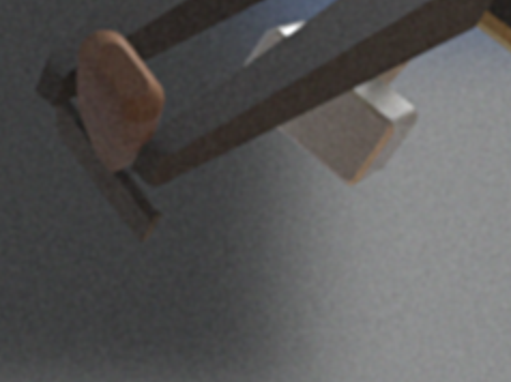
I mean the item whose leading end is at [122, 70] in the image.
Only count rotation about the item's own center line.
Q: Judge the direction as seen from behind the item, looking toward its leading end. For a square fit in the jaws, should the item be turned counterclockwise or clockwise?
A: Clockwise
